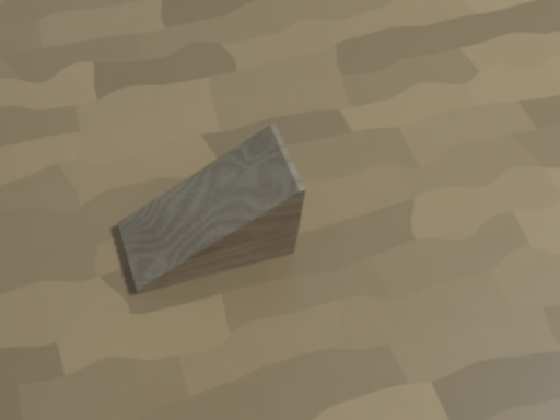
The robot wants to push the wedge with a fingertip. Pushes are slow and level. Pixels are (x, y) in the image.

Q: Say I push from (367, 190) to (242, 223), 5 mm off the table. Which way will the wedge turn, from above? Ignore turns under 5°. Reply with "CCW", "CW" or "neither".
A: neither
